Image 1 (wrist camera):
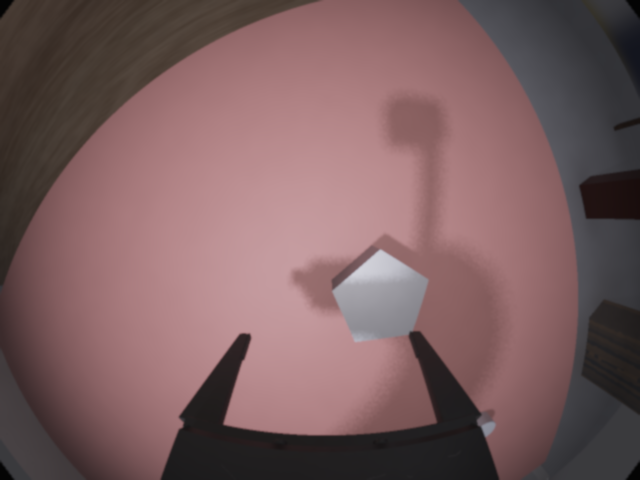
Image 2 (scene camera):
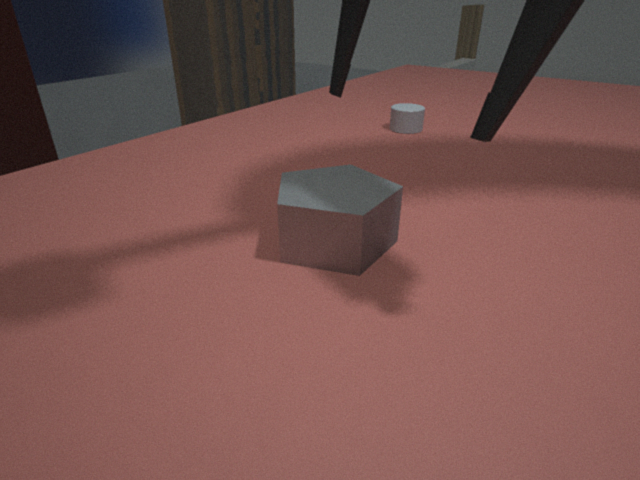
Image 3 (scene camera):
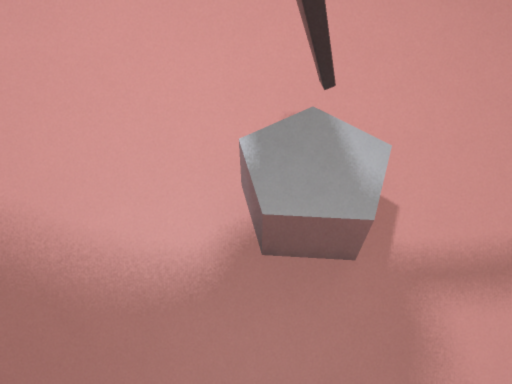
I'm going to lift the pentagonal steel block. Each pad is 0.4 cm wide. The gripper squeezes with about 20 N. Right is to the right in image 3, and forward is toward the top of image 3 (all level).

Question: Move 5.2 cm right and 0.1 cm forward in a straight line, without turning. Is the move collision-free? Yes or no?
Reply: Yes
